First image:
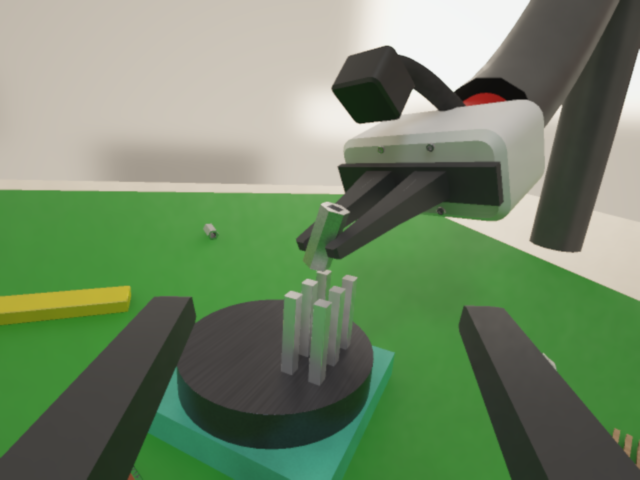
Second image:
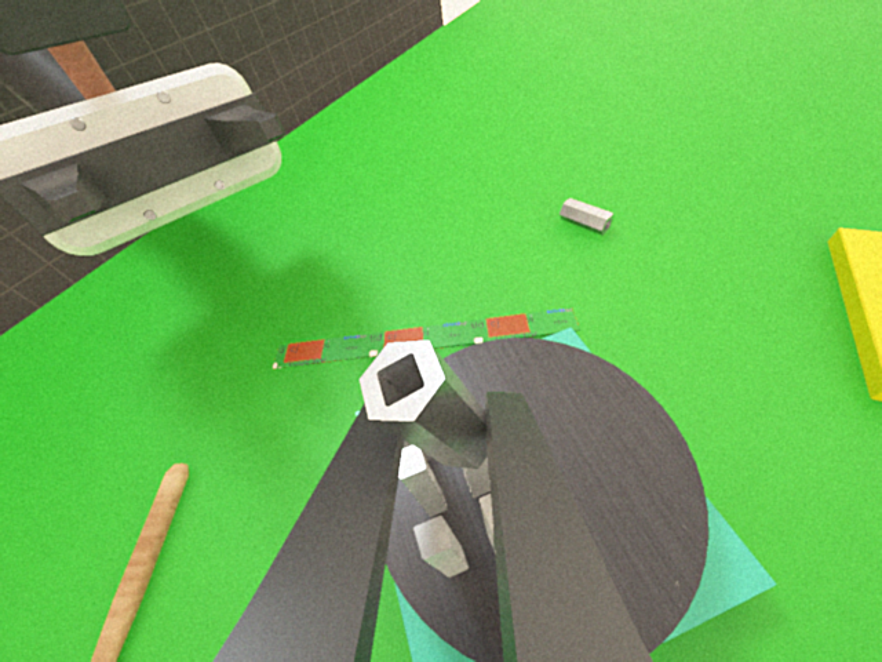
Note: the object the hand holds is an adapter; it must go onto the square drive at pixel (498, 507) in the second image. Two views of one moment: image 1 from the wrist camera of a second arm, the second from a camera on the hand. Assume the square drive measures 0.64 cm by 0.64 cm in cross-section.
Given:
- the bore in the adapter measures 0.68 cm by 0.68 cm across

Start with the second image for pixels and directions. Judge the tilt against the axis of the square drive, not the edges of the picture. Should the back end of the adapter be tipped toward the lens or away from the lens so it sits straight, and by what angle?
Away from the lens, 3°

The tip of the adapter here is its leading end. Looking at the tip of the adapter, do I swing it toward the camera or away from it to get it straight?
Toward

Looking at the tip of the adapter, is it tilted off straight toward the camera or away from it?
Away

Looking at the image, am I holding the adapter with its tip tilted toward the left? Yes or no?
No

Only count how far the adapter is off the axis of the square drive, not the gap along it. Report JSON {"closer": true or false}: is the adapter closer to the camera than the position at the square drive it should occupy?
{"closer": false}

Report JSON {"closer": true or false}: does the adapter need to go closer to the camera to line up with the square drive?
{"closer": true}

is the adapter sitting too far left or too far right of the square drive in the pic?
too far left

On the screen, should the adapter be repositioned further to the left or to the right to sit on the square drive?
It should be repositioned further to the right.
